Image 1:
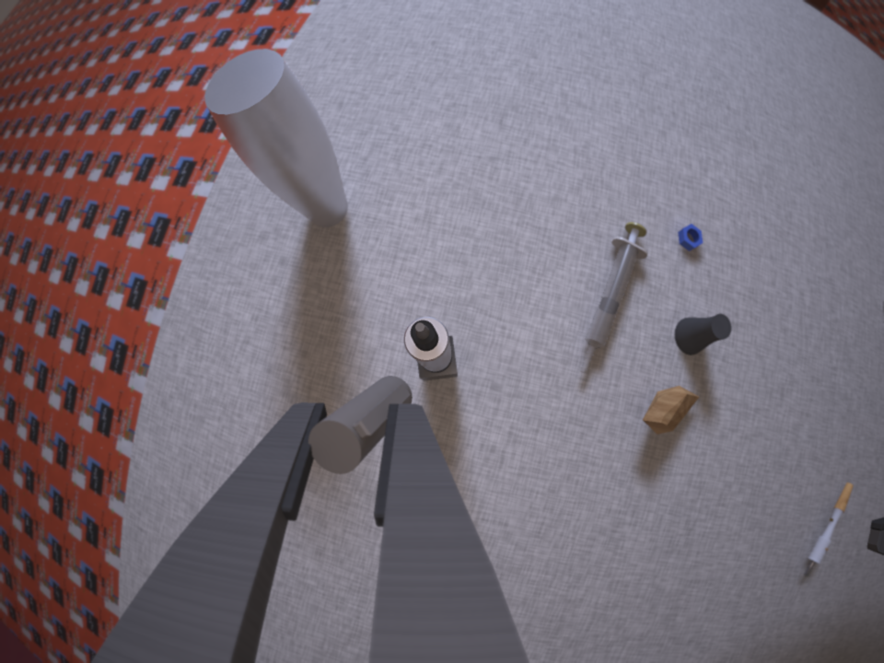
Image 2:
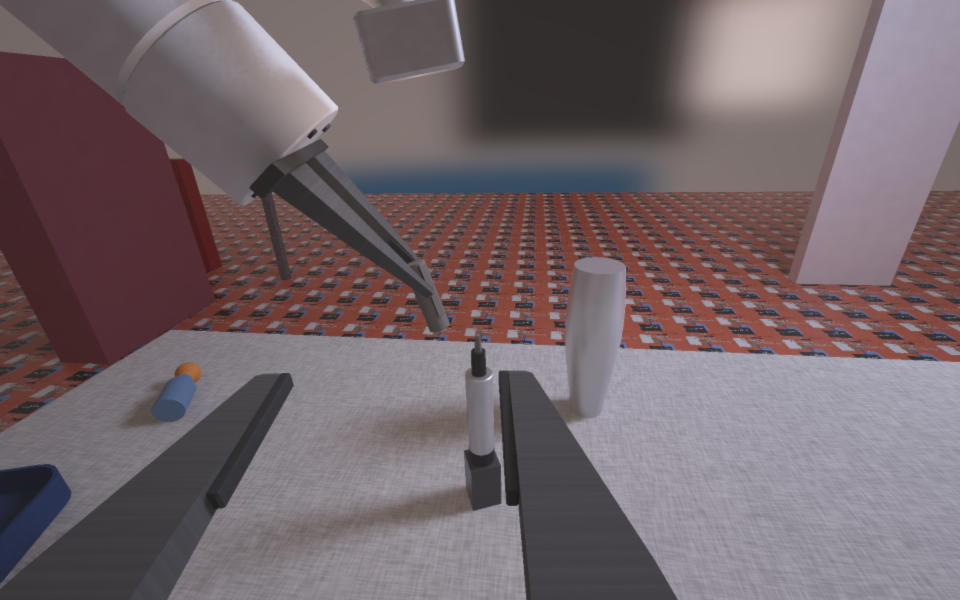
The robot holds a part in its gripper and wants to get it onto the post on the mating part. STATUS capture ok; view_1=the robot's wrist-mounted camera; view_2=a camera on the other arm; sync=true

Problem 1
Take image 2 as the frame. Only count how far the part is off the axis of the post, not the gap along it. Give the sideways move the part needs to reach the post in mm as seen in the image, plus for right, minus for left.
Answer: +21.6 mm
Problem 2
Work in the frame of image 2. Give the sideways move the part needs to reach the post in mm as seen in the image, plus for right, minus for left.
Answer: +21.6 mm
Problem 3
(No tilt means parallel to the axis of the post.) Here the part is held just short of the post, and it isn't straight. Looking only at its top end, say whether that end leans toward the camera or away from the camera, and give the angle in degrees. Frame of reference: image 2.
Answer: Away from the camera, 8.4°
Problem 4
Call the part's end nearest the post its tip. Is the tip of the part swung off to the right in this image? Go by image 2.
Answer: Yes.
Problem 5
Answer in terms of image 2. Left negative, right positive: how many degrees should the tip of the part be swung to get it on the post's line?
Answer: -17.0°
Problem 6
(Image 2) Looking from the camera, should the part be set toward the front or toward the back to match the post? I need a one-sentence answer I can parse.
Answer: It should be set toward the front.
